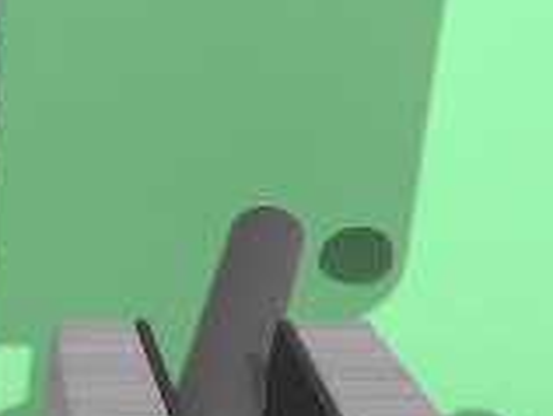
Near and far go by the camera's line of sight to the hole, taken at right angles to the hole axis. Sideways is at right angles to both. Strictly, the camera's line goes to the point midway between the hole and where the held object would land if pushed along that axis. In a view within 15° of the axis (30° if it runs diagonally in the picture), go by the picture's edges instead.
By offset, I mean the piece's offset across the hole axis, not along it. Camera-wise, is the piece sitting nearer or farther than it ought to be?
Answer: nearer
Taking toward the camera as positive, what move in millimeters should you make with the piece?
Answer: -9.5 mm
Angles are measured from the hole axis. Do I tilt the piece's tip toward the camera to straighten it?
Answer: Yes.
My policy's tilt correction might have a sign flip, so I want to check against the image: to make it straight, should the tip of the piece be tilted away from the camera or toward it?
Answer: The tip should be tilted toward the camera.
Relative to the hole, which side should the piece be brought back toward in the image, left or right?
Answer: Right
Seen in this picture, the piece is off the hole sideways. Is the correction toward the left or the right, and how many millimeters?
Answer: Toward the right, 7.6 mm
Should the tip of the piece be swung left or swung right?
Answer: It should be swung left.
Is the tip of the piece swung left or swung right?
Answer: It's swung right.
